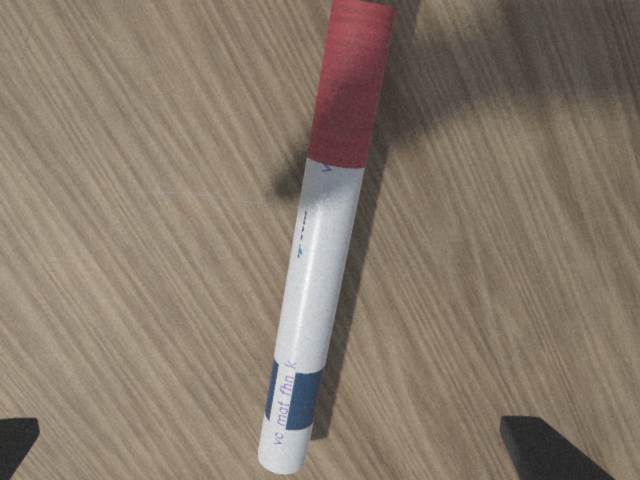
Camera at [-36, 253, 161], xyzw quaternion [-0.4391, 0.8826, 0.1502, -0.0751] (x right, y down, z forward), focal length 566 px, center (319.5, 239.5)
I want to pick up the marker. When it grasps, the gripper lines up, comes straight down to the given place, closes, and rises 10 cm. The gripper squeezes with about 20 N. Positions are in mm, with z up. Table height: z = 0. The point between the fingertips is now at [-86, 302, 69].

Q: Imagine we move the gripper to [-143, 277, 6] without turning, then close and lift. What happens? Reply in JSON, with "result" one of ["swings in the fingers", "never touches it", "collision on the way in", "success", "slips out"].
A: {"result": "collision on the way in"}

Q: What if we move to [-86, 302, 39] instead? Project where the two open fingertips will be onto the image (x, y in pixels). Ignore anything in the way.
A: [98, 345] and [462, 343]

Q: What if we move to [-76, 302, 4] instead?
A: [117, 263] and [417, 262]

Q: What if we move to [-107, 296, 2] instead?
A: [203, 324] and [487, 322]
